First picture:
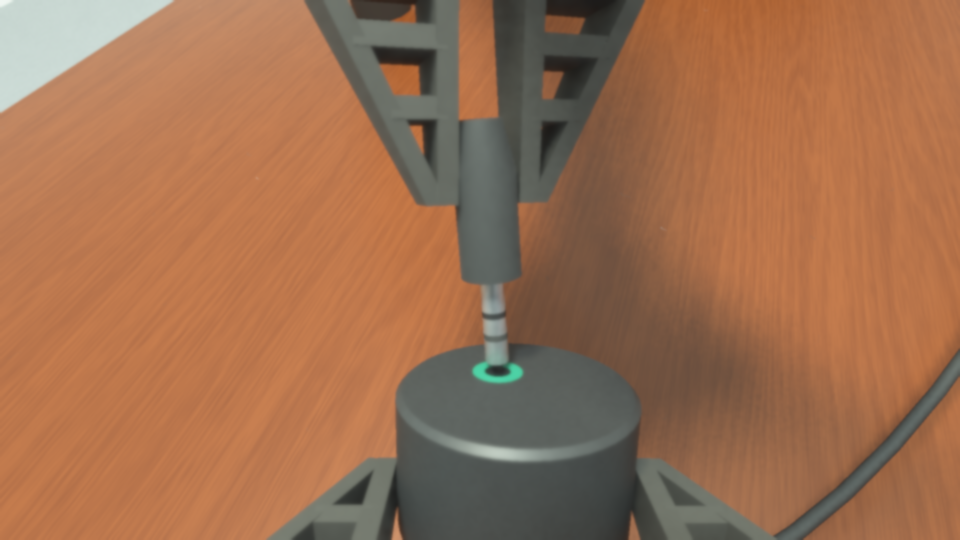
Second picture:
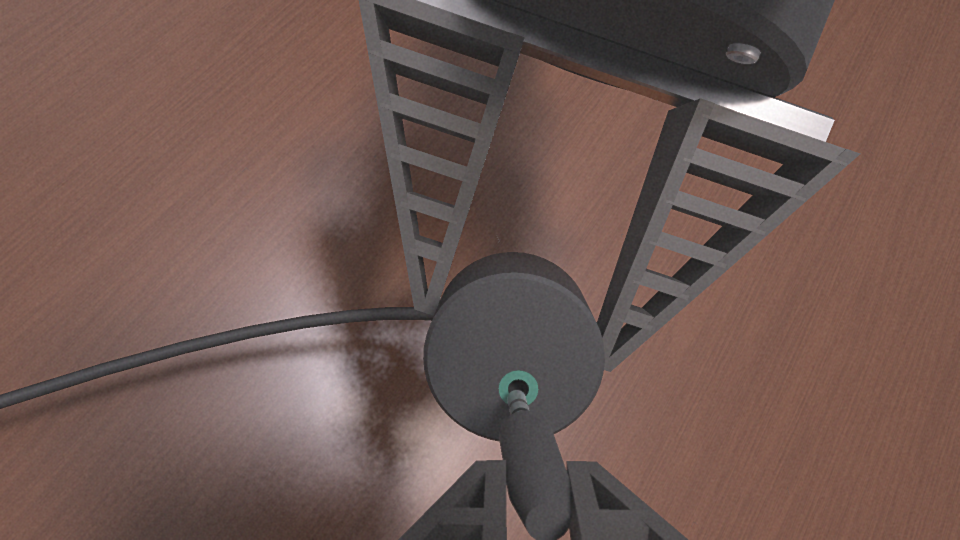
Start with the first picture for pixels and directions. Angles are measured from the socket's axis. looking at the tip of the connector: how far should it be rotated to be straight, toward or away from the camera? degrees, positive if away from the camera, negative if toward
-2°
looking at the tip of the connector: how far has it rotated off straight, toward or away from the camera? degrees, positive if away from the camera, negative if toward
+2°
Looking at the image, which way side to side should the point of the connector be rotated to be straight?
Left
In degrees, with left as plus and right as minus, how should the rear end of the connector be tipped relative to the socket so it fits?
-5°
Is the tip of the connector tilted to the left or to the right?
The tip is tilted to the right.
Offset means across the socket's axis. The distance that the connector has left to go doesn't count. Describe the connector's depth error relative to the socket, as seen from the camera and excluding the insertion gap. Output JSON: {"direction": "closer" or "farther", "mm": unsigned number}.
{"direction": "farther", "mm": 1.5}
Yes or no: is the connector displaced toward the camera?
No
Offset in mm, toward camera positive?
-1.5 mm
